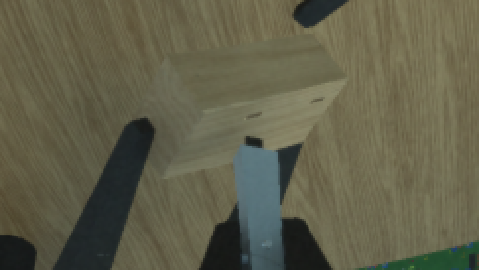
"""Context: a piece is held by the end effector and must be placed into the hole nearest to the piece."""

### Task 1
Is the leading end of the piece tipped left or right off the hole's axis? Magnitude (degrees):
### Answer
right, 22°
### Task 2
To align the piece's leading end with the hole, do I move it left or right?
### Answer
right
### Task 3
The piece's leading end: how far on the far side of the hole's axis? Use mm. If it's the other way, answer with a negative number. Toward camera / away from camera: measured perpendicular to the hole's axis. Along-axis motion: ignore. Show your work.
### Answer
Leading end at [253, 138], hole at [254, 116]
Gap along the axis ≈ 3.8 mm
Pushed straight in, it lands at [244, 125]
Its miss has a component of 2.7 px farther from the camera
Scale that way ≈ 1.77 px/mm
Offset = 2.7 / 1.77 = 1.5 mm
So: 1.5
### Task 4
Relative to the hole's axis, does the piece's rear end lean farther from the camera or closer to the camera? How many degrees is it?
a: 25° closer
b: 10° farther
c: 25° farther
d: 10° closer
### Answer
a
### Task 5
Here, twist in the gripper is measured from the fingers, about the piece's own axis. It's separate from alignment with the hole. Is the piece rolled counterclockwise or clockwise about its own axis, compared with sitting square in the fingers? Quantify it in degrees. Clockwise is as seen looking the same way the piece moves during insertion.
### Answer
Hard to tell from this view: somewhere between 56° clockwise and 3° clockwise. A closer look or another angle would help.
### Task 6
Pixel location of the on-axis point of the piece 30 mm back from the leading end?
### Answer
[262, 251]
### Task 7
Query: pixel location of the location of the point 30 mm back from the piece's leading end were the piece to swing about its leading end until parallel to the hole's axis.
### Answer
[334, 246]
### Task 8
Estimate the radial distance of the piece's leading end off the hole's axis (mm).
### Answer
3.3 mm
